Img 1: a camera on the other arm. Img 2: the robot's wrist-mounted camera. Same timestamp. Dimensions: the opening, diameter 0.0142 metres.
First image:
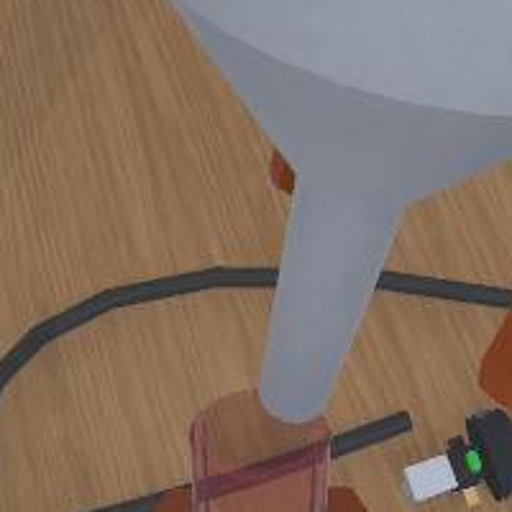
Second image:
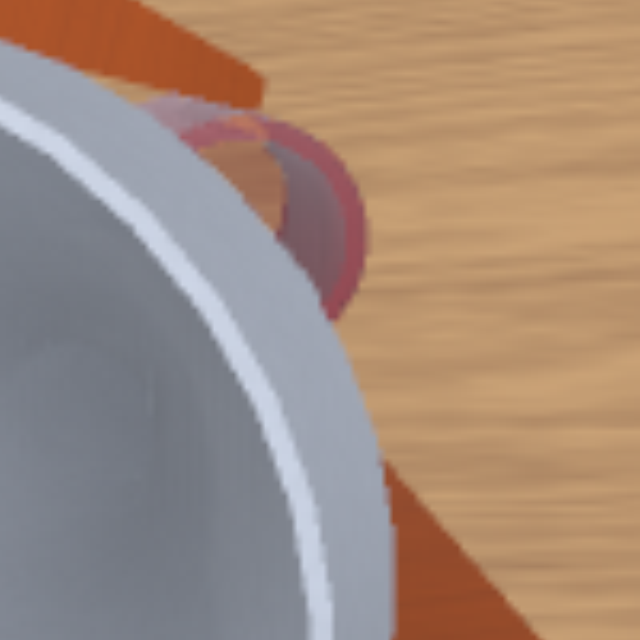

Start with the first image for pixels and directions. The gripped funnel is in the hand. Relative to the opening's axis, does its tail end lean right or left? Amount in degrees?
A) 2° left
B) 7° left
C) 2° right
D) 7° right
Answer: D
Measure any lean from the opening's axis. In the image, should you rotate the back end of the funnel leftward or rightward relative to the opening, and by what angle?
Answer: Leftward, 7°
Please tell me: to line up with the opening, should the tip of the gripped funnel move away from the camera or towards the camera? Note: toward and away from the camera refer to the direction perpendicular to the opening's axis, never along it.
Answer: towards
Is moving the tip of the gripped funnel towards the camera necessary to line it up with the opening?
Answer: yes
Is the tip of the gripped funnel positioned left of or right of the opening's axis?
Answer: right
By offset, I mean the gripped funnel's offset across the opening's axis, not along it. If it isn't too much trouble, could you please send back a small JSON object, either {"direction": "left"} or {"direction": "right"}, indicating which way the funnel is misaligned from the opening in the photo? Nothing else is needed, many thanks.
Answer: {"direction": "right"}
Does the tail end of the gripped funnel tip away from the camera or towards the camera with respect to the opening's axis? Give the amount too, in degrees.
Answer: 21° towards
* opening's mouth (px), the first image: [259, 430]
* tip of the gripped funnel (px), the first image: [293, 393]
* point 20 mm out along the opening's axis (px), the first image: [259, 290]
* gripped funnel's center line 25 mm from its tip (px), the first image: [331, 262]
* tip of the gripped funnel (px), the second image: [258, 314]
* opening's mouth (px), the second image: [242, 243]
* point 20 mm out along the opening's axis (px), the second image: [286, 278]
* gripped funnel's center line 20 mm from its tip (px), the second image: [171, 367]
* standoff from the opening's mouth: 4 mm
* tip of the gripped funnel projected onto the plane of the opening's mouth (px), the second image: [250, 305]
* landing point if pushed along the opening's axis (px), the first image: [292, 421]
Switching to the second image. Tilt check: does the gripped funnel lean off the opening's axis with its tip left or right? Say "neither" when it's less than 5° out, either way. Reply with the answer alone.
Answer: right
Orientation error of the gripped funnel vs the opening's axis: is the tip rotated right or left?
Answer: right
